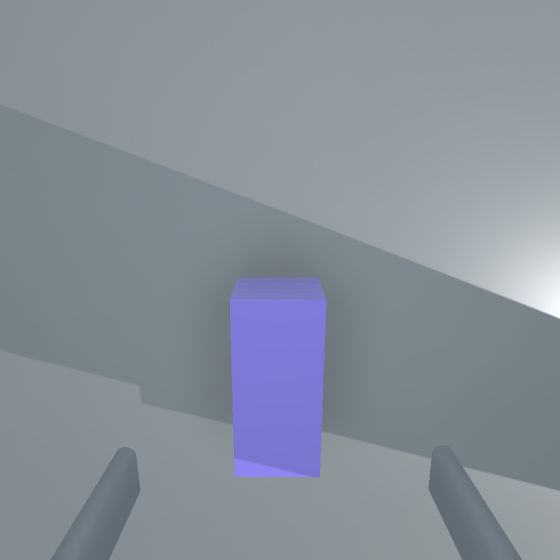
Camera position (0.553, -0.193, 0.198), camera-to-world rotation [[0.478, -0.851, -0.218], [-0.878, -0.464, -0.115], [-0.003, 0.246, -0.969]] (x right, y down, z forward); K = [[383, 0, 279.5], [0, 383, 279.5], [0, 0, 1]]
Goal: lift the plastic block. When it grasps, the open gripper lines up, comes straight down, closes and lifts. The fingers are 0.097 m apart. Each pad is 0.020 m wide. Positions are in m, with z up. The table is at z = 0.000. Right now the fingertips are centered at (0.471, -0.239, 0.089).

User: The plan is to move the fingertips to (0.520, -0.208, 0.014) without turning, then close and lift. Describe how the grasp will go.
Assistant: The fingers miss it, and close on air.

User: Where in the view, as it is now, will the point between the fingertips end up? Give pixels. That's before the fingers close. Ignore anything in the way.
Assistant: (276, 257)
